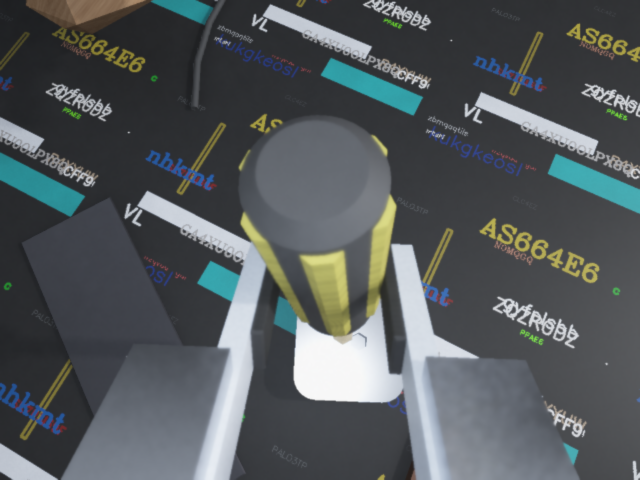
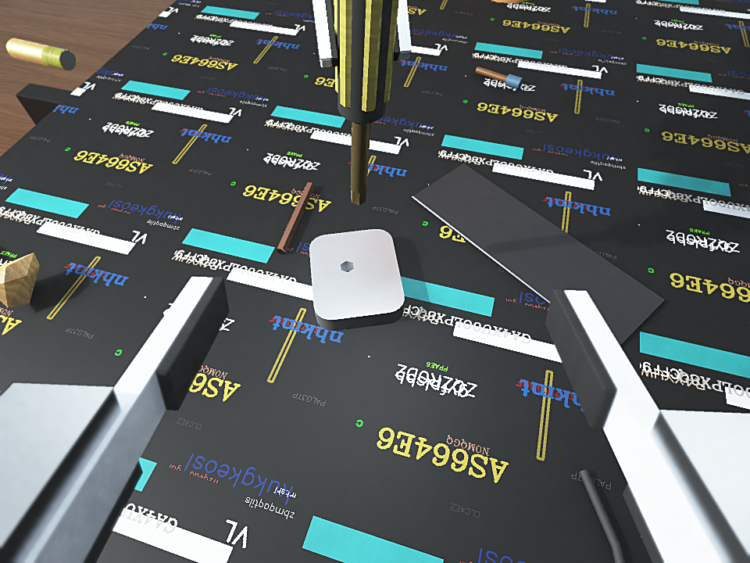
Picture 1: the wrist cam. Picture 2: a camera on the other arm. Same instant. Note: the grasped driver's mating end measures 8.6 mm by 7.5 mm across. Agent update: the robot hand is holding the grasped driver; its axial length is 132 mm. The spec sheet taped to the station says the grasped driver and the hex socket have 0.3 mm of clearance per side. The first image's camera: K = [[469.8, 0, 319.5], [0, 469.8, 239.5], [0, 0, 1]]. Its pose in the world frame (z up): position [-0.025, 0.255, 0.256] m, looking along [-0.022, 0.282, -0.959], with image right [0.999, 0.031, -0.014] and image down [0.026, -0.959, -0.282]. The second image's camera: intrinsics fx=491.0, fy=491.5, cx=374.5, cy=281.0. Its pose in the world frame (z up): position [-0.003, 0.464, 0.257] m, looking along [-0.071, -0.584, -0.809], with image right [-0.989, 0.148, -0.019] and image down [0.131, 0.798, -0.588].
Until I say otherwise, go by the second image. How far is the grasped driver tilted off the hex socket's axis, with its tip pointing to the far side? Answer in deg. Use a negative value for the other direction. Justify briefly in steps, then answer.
Tip at (358, 200)
50 mm back along its center line: (361, 126)
If it were straight, that would be at (353, 121)
The difference has a component of 4.7 px to the near side
At about 1.35 px/mm, that's 4.7 / 1.35 = 3.5 mm
Its tail end leans asin(3.5 / 50) = 4° that way, so its tip points to the far side
Final answer: 4
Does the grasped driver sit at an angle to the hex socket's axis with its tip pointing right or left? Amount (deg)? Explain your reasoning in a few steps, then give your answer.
Tip at (358, 200)
50 mm back along its center line: (361, 126)
If it were straight, that would be at (353, 121)
The difference has a component of 7.6 px right
At about 2.18 px/mm, that's 7.6 / 2.18 = 3.5 mm
Its tail end leans asin(3.5 / 50) = 4° that way, so its tip points left
Final answer: Left, 4°
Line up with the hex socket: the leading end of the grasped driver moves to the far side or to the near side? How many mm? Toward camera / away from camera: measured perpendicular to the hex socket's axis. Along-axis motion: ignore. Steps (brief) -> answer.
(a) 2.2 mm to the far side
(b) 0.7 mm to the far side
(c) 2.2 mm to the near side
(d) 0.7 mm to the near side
Tip at (358, 200), hex socket at (347, 266)
Gap along the axis ≈ 54.7 mm
Pushed straight in, it lands at (362, 262)
Its miss has a component of 2.7 px to the far side
Scale that way ≈ 1.25 px/mm
Offset = 2.7 / 1.25 = 2.2 mm
Final answer: c
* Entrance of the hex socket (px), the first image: (358, 341)
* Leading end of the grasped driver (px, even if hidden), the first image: (342, 334)
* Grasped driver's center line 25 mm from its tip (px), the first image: (340, 322)
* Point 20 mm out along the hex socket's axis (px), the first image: (361, 338)
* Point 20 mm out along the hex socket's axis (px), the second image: (345, 245)
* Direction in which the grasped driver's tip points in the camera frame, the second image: [-0.06, 0.53, 0.84]
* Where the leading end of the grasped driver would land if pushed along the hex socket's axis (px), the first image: (339, 344)
